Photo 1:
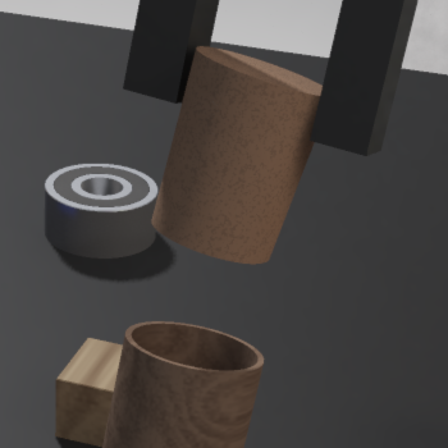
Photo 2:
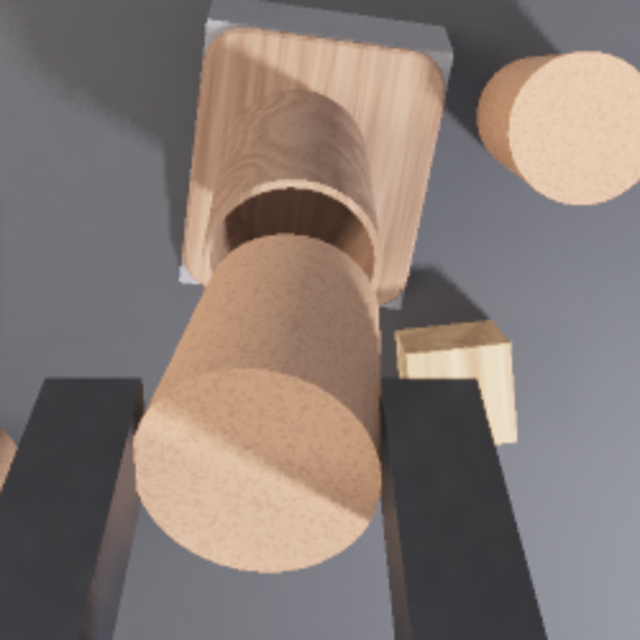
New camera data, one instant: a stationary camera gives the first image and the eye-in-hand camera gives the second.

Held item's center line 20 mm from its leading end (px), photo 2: x=275, y=382
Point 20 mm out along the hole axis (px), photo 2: x=291, y=316
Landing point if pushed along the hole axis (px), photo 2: x=292, y=237
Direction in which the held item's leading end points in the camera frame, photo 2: [0.10, -0.42, 0.90]
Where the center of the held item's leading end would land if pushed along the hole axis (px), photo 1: x=186, y=351
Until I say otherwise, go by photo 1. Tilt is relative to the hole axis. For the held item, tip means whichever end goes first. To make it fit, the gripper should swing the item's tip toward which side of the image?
Right
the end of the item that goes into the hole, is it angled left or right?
left
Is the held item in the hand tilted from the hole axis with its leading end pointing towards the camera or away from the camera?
Away
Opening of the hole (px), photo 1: x=195, y=346
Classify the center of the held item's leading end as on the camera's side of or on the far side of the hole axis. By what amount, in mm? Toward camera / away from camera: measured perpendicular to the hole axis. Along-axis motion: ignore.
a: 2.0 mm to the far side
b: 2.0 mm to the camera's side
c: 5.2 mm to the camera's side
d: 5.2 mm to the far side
c
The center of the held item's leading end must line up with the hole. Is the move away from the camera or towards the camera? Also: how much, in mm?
5.2 mm away
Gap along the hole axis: 28.4 mm
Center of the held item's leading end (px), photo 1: x=211, y=239
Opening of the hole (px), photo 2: x=292, y=262
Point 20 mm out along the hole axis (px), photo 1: x=211, y=269
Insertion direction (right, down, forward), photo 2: [0.00, -0.42, 0.91]
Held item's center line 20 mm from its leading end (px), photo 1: x=236, y=159
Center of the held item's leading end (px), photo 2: x=290, y=313
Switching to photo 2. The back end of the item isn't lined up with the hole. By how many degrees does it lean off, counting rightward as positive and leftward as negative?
-6°
